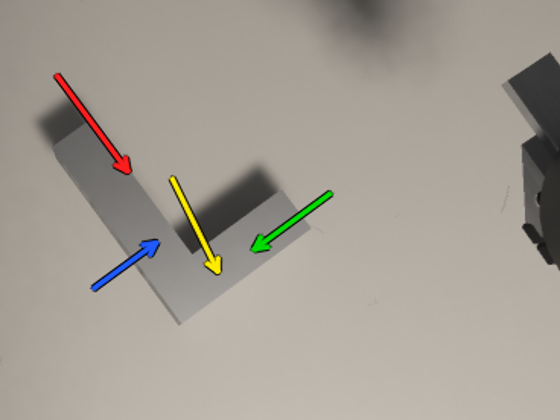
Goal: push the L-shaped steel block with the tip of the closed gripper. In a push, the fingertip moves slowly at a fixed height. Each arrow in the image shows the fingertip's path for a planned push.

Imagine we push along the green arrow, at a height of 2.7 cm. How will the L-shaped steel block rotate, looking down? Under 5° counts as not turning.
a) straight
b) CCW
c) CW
c

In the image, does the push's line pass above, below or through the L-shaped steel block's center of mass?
Below it

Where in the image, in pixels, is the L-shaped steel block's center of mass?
(173, 231)

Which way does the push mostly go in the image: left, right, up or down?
left

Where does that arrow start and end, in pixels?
From (330, 193) to (254, 249)
